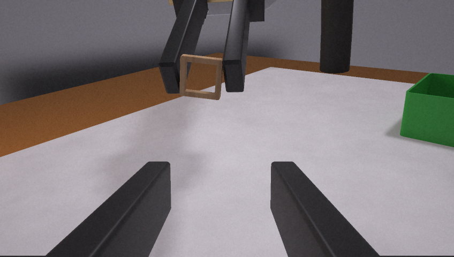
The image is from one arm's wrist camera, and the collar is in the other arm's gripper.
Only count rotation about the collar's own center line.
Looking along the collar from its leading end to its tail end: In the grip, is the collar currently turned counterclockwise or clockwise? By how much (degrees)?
clockwise, 9°
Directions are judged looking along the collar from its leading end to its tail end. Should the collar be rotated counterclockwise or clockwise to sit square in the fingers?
counterclockwise
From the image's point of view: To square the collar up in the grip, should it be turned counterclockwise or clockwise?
counterclockwise
